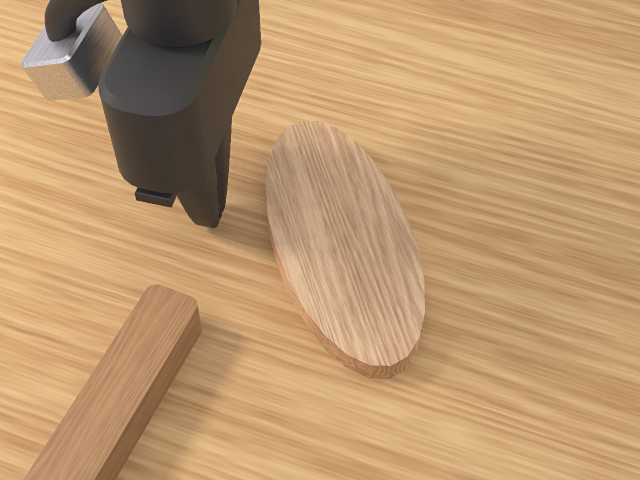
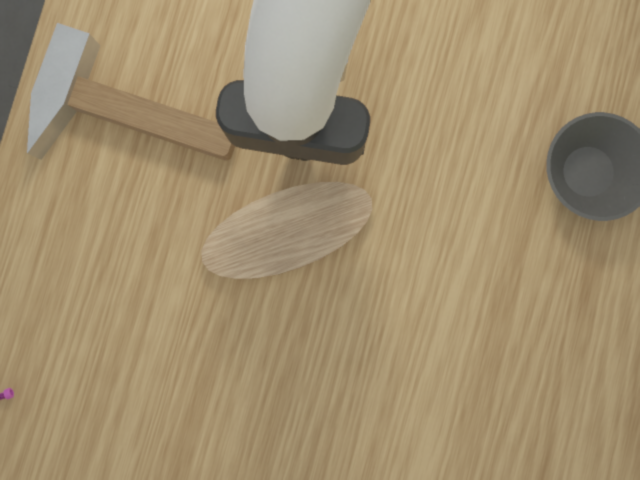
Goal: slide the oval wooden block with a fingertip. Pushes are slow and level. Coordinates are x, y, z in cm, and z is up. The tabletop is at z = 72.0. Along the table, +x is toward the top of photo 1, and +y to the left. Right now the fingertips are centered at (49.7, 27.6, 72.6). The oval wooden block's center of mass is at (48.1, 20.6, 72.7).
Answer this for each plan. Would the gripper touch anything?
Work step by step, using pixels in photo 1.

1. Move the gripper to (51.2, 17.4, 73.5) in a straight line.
Path of the gripper's tip: (210, 215) to (401, 183)
Height above the table: 0.6 cm to 1.5 cm
After 2.2 cm, a finger hits the oval wooden block at (266, 192).
Answer: Yes.
